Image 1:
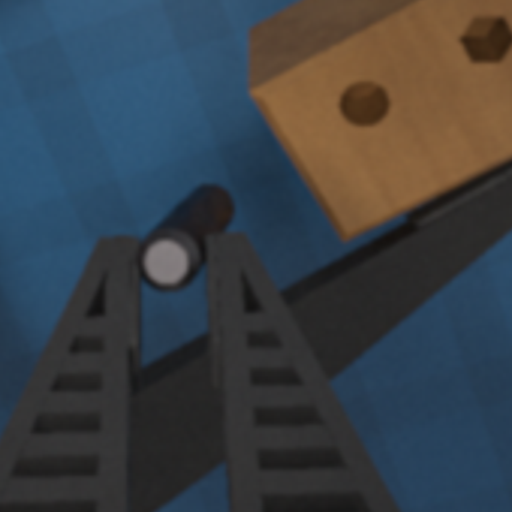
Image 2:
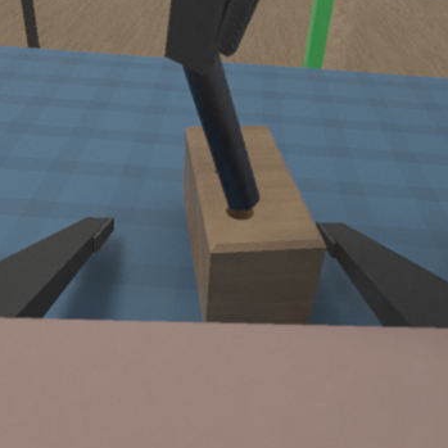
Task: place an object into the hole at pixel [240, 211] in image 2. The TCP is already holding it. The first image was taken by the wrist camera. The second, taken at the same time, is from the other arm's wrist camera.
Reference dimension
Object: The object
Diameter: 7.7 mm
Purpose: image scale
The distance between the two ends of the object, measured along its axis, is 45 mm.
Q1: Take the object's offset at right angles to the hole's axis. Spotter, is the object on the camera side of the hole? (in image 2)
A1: Yes

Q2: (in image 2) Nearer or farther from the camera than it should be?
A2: nearer

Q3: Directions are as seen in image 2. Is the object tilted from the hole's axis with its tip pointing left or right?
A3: Right

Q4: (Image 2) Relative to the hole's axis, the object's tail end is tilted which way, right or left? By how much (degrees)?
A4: Left, 19 degrees
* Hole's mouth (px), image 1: (364, 104)
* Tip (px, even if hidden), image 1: (210, 207)
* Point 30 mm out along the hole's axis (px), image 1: (383, 184)
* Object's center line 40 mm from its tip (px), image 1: (172, 255)
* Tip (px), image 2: (245, 205)
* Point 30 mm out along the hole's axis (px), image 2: (249, 119)
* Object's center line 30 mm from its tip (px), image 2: (208, 84)
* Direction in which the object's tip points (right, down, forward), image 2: [0.28, 0.82, 0.51]
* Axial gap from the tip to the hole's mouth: 21 mm
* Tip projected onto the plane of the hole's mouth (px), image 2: (237, 273)
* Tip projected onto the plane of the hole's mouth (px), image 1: (214, 149)

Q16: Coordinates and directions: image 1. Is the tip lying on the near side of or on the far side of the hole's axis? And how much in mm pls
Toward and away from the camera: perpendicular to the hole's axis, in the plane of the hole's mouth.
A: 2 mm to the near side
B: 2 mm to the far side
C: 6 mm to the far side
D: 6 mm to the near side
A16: C

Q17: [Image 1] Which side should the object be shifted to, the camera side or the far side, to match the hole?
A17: The camera side, 6 mm.
